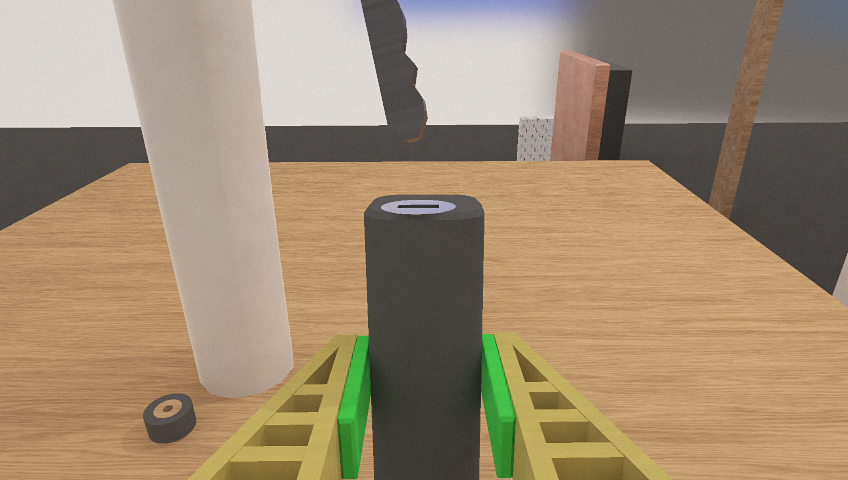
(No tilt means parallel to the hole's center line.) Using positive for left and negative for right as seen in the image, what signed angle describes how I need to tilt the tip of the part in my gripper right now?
11.4°
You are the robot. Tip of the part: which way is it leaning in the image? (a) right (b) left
a
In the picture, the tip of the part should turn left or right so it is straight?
left
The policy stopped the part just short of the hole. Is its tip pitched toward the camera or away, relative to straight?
Its tip is pitched toward the camera.
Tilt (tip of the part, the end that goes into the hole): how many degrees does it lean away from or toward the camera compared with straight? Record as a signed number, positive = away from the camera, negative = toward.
-13.9°
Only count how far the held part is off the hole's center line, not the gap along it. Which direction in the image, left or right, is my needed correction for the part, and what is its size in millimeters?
Right, 0.7 mm
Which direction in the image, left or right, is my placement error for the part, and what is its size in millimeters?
Left, 0.7 mm
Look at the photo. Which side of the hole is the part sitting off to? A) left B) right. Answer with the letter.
A
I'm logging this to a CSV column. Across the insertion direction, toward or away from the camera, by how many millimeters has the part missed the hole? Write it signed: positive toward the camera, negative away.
2.7
